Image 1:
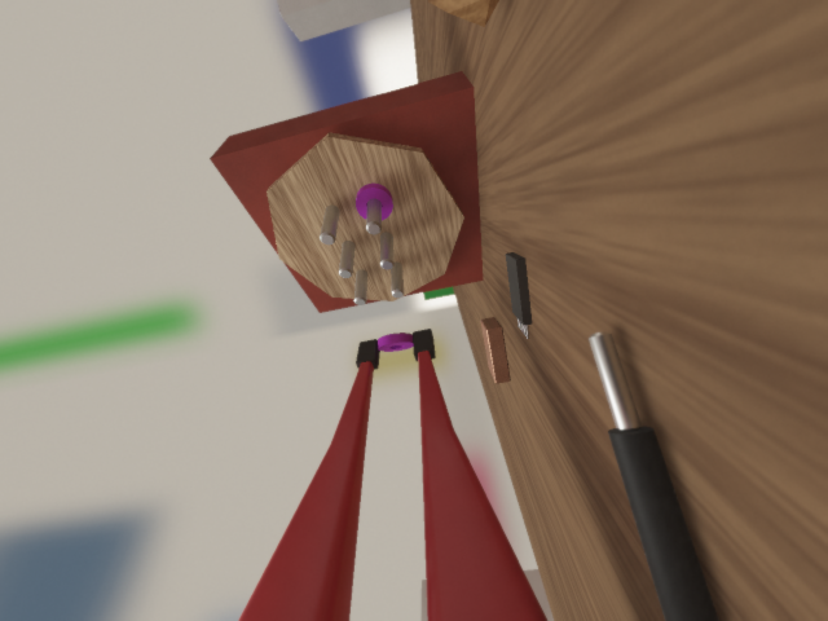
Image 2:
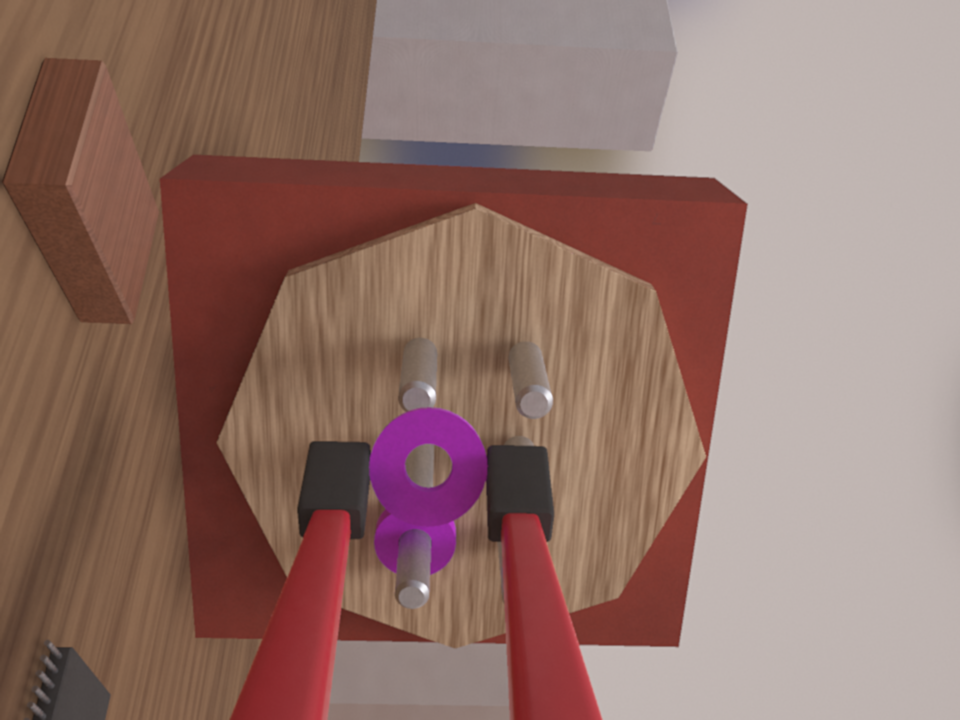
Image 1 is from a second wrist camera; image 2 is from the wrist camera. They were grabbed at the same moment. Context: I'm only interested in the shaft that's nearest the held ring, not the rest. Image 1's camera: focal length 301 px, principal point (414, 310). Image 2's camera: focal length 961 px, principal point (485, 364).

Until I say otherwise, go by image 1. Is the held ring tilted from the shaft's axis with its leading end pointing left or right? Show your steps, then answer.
Leading end at (395, 337)
10 mm back along its center line: (397, 354)
If it were straight, that would be at (396, 352)
The difference has a component of 1.2 px right
At about 1.78 px/mm, that's 1.2 / 1.78 = 0.7 mm
Its tail end leans asin(0.7 / 10) = 4° that way, so its leading end points left
Final answer: Left
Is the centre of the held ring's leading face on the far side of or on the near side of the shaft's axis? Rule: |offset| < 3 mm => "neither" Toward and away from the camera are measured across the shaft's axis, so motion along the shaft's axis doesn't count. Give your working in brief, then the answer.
Image 1: leading end at (395, 337), shaft at (398, 294)
Image 2: leading end at (428, 464), shaft at (416, 400)
Let g be the gap along the axis, d the offset away from image 1's camera, and s the offset to the right in image 1
s ≈ -2.7 mm
In image 1 it looks 24.9 mm out along the axis: 0.72 g + 0.69 d + 0.01 s = 24.9
In image 2 it looks 11.5 mm out along the axis: 0.41 g - 0.9 d - 0.16 s = 11.5
Solving: g = 32.3 mm, d = 2.4 mm
Final answer: neither
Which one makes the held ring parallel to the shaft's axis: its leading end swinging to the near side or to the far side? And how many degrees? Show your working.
If it were straight, the held ring would be seen about 54° from end-on
It's seen about 75° from end-on
Its tail end leans 75 - 54 = 21° to the far side, so its leading end points to the near side
Final answer: 21° to the far side
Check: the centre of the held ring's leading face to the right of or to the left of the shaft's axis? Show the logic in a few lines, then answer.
Leading end at (395, 337), shaft at (398, 294)
Gap along the axis ≈ 32.1 mm
Pushed straight on, it lands at (394, 297)
Its miss has a component of 4.1 px left
Scale that way ≈ 1.55 px/mm
Offset = 4.1 / 1.55 = 2.6 mm
Final answer: Left
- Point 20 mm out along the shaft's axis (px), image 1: (399, 318)
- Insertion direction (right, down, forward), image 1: [-0.07, -0.76, 0.65]
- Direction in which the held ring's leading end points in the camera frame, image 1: [-0.13, -0.93, 0.34]
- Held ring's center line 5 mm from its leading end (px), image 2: (428, 467)
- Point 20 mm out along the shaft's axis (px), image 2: (413, 442)
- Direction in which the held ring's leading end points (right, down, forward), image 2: [-0.06, -0.02, 1.00]
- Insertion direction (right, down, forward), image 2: [-0.03, -0.38, 0.92]
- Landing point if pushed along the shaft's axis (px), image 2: (431, 392)
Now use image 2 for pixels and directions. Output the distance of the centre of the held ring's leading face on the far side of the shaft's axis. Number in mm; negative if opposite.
-2.0
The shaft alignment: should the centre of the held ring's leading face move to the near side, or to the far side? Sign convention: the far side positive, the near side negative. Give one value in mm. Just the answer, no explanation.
2.0
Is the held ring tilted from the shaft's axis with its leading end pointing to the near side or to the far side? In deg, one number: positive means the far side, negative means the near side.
21
